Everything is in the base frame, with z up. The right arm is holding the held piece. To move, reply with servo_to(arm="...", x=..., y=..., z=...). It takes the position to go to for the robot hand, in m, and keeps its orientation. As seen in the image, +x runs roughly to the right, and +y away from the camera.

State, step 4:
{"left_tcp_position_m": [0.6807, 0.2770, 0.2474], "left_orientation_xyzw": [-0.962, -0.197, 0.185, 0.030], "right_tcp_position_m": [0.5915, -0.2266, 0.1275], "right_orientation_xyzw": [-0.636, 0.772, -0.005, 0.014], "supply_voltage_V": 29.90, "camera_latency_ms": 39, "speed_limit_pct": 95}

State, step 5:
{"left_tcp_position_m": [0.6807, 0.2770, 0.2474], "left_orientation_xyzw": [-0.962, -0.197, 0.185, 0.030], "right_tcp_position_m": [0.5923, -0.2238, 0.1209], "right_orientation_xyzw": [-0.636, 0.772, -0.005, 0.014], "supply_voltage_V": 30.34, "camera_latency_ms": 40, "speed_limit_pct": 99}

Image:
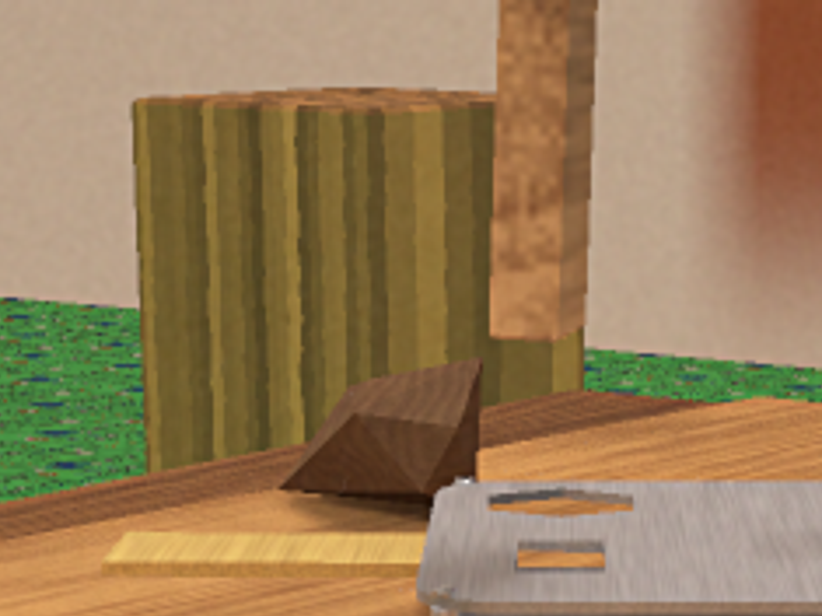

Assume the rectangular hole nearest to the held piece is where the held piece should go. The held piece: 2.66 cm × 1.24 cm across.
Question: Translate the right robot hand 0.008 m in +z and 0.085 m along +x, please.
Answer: servo_to(arm="right", x=0.6773, y=-0.2238, z=0.1289)

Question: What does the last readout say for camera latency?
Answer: 40 ms

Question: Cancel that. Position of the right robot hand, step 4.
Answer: [0.5915, -0.2266, 0.1275]
